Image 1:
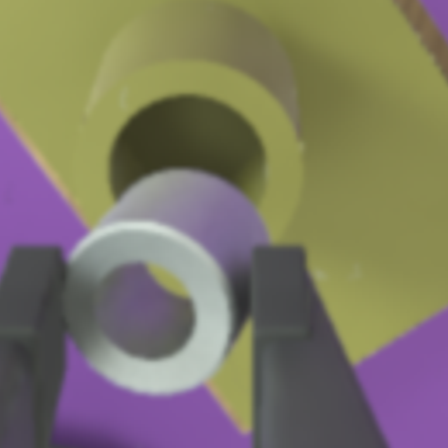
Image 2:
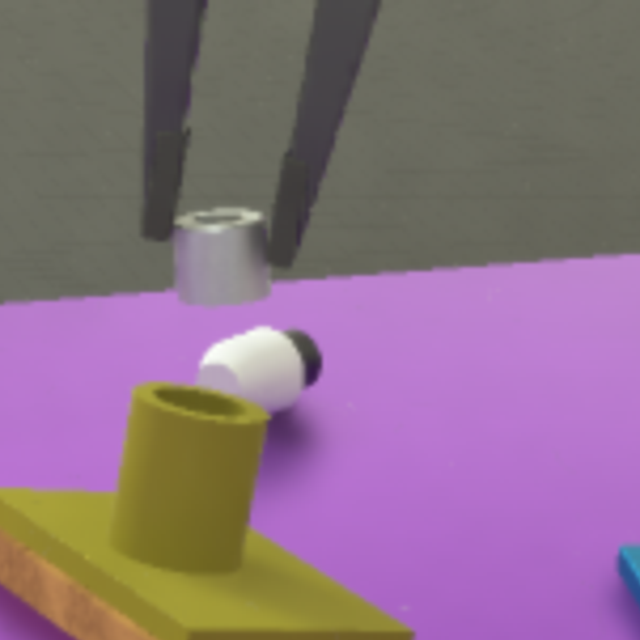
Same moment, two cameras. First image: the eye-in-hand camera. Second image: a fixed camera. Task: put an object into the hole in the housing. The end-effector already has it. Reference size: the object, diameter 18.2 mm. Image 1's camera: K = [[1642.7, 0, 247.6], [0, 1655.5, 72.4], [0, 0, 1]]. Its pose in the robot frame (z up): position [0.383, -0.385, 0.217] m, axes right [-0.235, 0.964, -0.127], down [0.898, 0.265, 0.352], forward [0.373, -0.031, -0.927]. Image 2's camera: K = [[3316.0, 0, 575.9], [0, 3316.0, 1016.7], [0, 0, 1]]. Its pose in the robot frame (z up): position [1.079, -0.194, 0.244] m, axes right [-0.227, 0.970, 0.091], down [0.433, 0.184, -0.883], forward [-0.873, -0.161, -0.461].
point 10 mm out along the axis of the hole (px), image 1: (184, 200)
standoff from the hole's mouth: 22 mm
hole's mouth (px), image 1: (187, 171)
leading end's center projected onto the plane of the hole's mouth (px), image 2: (205, 404)
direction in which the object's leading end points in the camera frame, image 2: [0.04, 0.91, 0.41]
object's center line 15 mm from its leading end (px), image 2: (217, 218)

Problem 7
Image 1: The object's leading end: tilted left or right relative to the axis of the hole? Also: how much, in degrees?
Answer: right, 15°

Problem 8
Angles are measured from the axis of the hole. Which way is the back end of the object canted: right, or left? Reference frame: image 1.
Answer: It's canted left.

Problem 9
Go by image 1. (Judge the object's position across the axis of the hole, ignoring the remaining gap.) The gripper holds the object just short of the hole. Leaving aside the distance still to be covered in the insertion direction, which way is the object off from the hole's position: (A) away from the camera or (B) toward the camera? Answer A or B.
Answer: A
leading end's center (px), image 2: (224, 296)
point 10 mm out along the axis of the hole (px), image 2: (209, 352)
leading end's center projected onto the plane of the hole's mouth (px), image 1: (196, 182)
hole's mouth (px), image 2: (201, 402)

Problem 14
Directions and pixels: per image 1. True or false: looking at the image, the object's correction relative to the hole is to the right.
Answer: False

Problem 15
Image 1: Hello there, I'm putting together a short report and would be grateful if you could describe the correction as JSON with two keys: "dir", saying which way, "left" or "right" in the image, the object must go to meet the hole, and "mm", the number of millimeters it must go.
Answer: {"dir": "left", "mm": 1}
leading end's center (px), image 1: (189, 251)

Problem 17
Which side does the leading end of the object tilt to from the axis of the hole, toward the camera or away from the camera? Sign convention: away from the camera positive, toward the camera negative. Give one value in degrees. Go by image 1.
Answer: -3

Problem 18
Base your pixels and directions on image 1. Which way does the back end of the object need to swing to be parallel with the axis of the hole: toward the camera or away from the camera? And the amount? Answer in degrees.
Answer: toward, 3°
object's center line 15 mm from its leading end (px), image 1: (144, 311)

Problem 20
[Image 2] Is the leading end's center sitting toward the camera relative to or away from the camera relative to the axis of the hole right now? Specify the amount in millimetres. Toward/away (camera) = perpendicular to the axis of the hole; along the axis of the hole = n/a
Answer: toward, 1 mm

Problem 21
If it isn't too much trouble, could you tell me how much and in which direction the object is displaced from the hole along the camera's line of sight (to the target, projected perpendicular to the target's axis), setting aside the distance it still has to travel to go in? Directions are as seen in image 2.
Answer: 1 mm toward the camera
